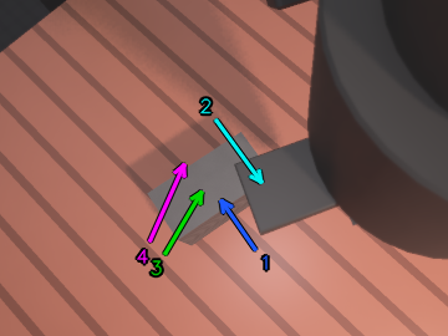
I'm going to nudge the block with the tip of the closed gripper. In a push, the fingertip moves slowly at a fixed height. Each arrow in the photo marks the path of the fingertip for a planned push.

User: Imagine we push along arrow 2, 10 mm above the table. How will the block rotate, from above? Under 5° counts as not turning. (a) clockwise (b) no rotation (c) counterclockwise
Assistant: a
